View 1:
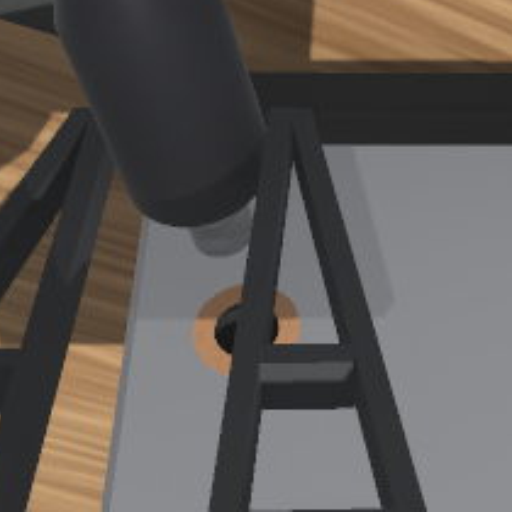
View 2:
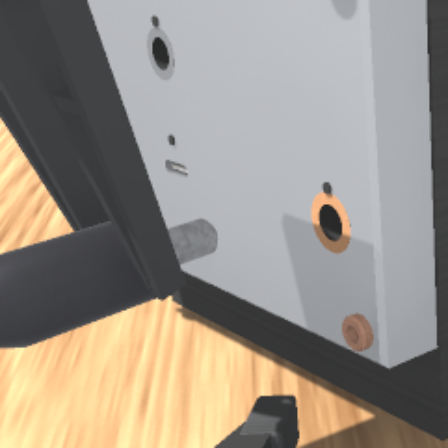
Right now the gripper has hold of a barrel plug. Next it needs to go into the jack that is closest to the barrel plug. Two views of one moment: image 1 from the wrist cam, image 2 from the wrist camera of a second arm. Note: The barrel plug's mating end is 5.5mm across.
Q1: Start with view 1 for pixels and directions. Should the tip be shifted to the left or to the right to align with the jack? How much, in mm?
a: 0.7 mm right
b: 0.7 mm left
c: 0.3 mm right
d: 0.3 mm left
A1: a
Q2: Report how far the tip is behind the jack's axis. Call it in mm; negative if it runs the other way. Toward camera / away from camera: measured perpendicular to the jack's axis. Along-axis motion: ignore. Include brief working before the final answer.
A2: View 1: tip at (225, 235), jack at (246, 329)
View 2: tip at (209, 234), jack at (330, 222)
Let g be the gap along the axis, d the offset away from view 1's camera, and s the offset to the right in view 1
s ≈ -0.7 mm
In view 1 it looks 8.3 mm out along the axis: 0.51 g + 0.86 d = 8.3
In view 2 it looks 17.8 mm out along the axis: 0.82 g + 0.11 d + 0.56 s = 17.8
Solving: g = 22.7 mm, d = -3.8 mm
Answer: -3.8
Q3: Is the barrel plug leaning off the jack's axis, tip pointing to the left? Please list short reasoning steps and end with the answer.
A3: Tip at (225, 235)
30 mm back along its center line: (145, 22)
If it were straight, that would be at (196, 17)
The difference has a component of 51.5 px to the left
At about 13.59 px/mm, that's 51.5 / 13.59 = 3.8 mm
Its tail end leans asin(3.8 / 30) = 7° that way, so its tip points to the right
Answer: No
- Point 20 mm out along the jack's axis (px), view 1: (232, 215)
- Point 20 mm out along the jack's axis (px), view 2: (227, 254)
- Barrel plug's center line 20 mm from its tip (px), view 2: (94, 273)
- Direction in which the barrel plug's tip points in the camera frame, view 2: [0.65, -0.33, 0.69]
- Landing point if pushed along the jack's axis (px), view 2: (329, 200)
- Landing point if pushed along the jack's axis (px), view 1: (243, 364)
